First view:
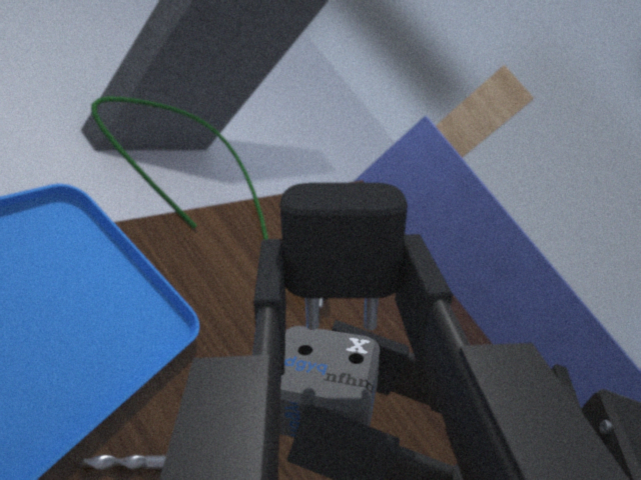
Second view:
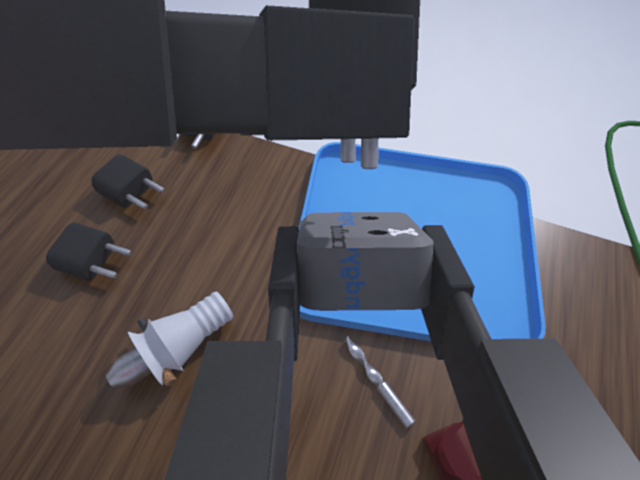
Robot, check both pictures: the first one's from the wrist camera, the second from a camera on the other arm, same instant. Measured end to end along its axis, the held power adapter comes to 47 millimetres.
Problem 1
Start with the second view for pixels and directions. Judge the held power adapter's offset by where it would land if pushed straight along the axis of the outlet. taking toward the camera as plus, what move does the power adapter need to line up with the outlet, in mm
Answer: -5.4 mm
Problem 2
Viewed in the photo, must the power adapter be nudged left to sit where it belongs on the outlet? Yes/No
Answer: No
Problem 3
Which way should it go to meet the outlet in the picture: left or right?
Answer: Right
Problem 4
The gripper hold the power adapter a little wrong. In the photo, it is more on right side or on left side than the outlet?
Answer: Left side
